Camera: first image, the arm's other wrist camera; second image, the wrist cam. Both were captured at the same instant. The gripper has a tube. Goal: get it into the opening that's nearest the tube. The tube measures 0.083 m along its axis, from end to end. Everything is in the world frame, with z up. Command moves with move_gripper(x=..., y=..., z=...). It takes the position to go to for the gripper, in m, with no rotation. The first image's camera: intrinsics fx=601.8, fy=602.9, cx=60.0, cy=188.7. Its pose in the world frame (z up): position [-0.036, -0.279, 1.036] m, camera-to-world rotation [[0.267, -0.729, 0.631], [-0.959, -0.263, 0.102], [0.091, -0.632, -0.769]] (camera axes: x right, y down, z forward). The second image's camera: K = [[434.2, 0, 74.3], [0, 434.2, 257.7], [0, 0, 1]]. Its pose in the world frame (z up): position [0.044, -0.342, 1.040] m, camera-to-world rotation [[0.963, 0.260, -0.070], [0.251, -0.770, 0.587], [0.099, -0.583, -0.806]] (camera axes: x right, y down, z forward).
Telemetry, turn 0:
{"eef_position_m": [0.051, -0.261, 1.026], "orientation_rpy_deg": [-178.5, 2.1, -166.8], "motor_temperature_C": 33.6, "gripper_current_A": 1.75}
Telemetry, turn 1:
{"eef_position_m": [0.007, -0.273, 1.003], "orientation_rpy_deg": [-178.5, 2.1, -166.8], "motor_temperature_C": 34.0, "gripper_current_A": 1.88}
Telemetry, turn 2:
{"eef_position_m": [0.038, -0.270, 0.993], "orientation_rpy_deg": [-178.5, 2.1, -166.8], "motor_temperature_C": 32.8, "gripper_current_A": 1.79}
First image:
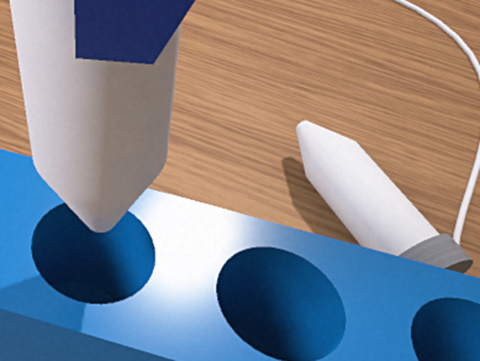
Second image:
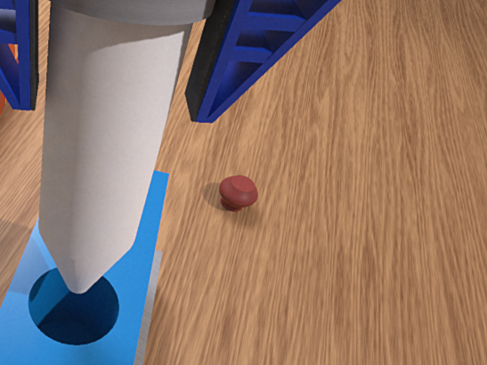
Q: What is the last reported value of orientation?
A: [-178.5, 2.1, -166.8]
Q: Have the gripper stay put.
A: move_gripper(x=0.038, y=-0.270, z=0.993)
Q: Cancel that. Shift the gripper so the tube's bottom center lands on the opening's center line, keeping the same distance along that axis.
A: move_gripper(x=0.038, y=-0.270, z=0.993)
